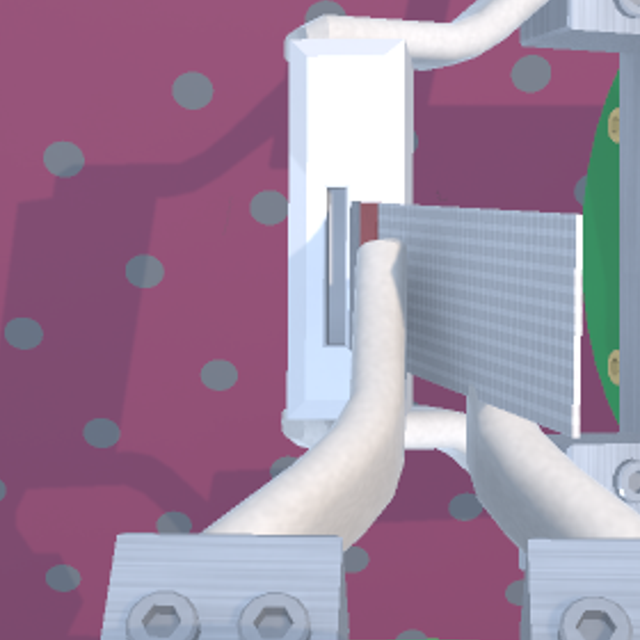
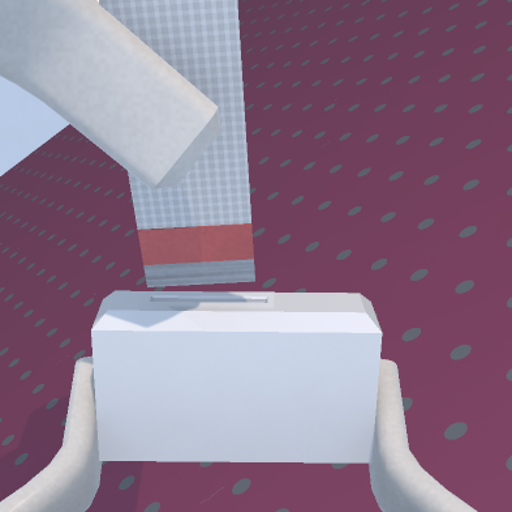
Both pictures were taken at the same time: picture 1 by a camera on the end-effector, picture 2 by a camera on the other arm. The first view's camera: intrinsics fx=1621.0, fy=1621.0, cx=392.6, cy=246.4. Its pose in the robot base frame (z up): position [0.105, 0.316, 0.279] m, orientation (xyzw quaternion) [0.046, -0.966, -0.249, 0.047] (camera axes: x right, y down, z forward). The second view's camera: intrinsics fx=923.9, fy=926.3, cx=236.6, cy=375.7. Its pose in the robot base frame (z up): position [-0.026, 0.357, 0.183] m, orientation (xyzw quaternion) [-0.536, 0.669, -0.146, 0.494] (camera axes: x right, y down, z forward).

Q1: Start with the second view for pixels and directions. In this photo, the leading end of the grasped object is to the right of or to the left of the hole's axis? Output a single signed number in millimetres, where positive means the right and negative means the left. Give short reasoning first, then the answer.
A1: Tip at (201, 282), hole at (209, 298)
Gap along the axis ≈ 3.3 mm
Pushed straight in, it lands at (201, 304)
Its miss has a component of 8.0 px to the left
Scale that way ≈ 6.83 px/mm
Offset = 8.0 / 6.83 = 1.2 mm
=> -1.2
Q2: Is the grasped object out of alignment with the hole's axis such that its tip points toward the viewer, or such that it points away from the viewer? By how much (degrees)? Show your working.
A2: If it were straight, the grasped object would be seen about 71° from end-on
It's seen about 51° from end-on
Its back end leans 71 - 51 = 20° toward the viewer, so its tip points away from the viewer
=> Away, 20°
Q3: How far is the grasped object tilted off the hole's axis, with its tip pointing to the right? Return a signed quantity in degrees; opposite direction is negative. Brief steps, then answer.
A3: Tip at (201, 282)
30 mm back along its center line: (178, 89)
If it were straight, that would be at (199, 63)
The difference has a component of 19.8 px to the left
At about 7.98 px/mm, that's 19.8 / 7.98 = 2.5 mm
Its back end leans asin(2.5 / 30) = 5° that way, so its tip points to the right
=> +5
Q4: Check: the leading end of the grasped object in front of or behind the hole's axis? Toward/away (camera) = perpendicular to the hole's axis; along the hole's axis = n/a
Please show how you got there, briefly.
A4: Tip at (201, 282), hole at (209, 298)
Gap along the axis ≈ 3.3 mm
Pushed straight in, it lands at (201, 304)
Its miss has a component of 5.2 px toward the viewer
Scale that way ≈ 2.41 px/mm
Offset = 5.2 / 2.41 = 2.2 mm
=> In front
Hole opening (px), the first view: (335, 265)
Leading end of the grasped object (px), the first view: (353, 275)
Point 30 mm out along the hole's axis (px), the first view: (304, 259)
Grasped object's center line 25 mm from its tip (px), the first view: (426, 292)
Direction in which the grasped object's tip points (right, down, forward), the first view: [-0.29, -0.04, 0.96]
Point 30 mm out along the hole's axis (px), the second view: (208, 87)
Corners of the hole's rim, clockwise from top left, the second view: (153, 295), (266, 297), (266, 301), (151, 300)
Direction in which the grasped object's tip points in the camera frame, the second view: [0.06, 0.71, 0.71]
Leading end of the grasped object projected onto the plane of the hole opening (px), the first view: (356, 276)
